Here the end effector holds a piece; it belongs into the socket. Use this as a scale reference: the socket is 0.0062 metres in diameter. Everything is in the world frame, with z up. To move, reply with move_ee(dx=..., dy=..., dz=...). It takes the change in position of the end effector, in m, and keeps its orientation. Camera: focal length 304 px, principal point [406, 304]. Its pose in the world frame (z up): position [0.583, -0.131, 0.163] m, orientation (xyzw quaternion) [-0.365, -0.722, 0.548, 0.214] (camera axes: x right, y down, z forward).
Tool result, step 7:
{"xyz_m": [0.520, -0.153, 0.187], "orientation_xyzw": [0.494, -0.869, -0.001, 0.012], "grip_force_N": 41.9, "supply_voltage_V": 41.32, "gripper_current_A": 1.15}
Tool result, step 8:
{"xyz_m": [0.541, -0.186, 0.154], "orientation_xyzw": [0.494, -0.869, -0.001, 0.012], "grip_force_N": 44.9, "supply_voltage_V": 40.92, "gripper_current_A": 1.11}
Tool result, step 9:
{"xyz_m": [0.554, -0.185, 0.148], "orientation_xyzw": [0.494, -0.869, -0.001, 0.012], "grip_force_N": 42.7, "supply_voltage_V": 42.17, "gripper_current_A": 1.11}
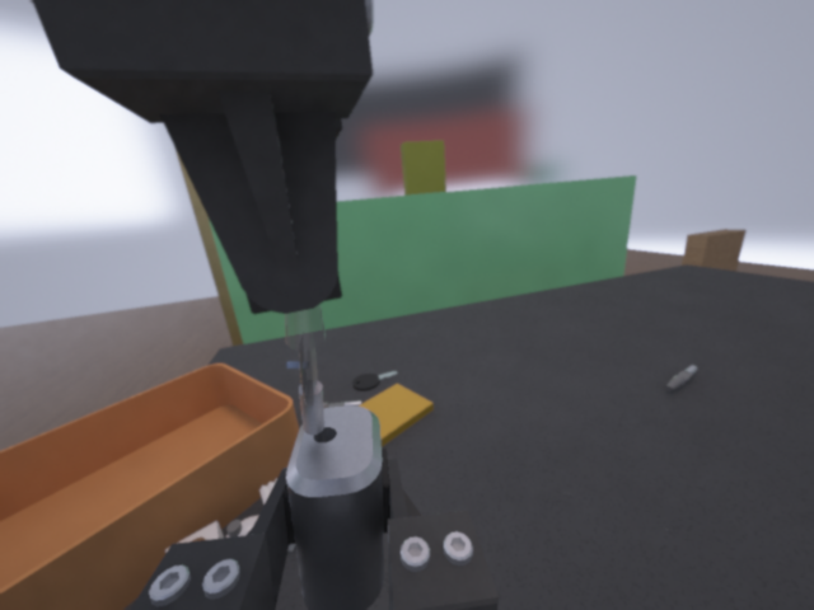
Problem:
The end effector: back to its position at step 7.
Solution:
move_ee(dx=-0.034, dy=0.032, dz=0.039)
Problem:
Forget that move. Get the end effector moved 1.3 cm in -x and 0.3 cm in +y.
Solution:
move_ee(dx=-0.013, dy=0.003, dz=0.000)
